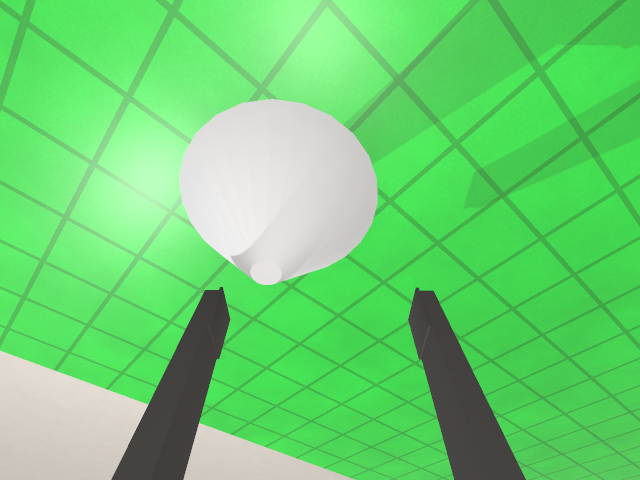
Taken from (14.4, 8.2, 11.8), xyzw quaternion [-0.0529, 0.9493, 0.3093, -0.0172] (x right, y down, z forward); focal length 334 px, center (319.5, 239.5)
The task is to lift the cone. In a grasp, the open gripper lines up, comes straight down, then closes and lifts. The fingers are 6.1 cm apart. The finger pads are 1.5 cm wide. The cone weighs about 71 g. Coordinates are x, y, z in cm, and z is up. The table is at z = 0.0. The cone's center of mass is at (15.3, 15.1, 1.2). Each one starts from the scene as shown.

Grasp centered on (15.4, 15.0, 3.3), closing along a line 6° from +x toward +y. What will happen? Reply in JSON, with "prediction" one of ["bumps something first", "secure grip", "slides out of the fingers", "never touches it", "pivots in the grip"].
{"prediction": "slides out of the fingers"}

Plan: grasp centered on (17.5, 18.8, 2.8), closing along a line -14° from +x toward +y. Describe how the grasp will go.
The fingers miss it, and close on air.

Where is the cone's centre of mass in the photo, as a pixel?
(276, 218)
